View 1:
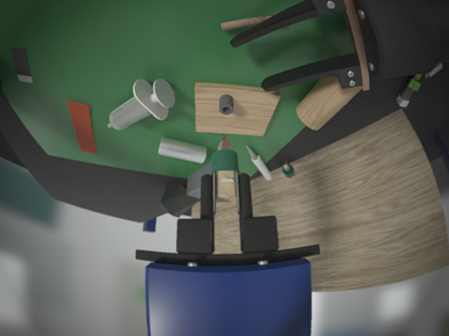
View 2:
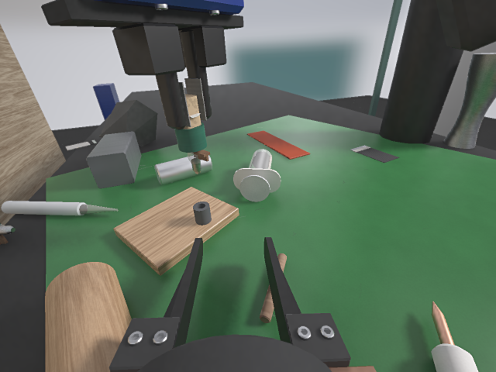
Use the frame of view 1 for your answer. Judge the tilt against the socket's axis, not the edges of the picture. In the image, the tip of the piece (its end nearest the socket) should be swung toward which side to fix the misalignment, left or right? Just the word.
right

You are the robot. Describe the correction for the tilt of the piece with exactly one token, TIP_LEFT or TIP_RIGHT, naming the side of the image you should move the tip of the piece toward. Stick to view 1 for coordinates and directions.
TIP_RIGHT

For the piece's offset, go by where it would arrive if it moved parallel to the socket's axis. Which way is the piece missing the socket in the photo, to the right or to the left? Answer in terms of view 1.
It's missing it to the left.

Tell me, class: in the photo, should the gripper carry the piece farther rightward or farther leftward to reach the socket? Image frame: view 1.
It should carry it farther rightward.
